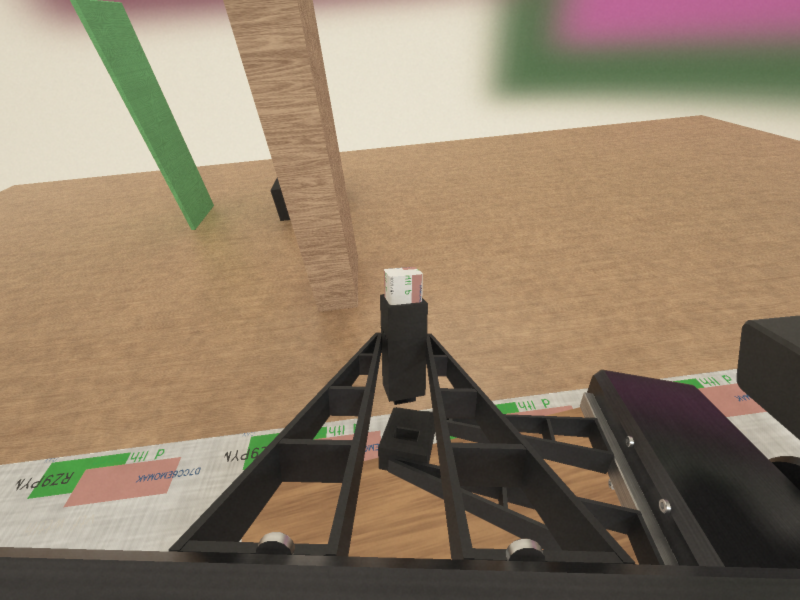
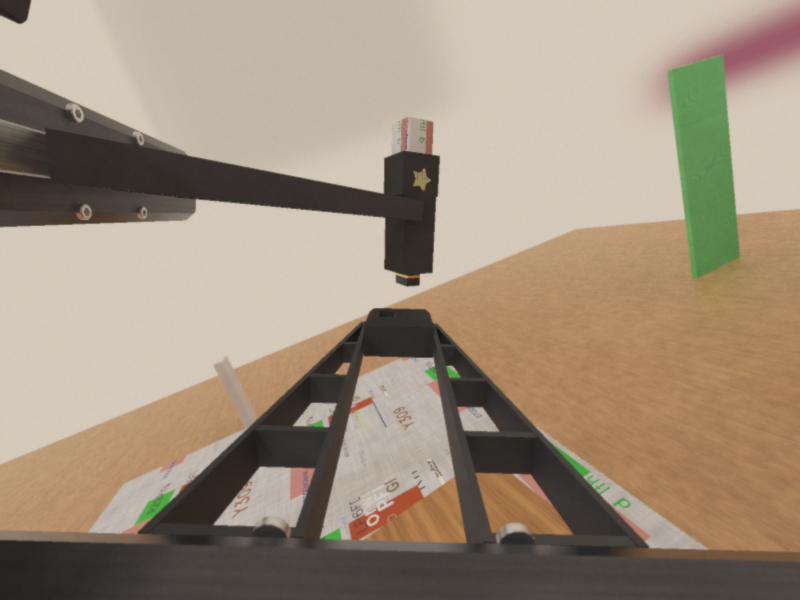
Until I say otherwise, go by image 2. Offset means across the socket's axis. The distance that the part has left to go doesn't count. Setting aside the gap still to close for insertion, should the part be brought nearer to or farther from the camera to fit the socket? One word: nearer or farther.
nearer
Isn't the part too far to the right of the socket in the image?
Yes
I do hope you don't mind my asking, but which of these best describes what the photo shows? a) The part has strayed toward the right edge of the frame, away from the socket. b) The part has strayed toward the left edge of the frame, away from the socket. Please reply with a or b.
a
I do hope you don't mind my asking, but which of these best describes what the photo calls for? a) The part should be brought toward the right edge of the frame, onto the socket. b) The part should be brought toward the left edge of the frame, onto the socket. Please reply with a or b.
b
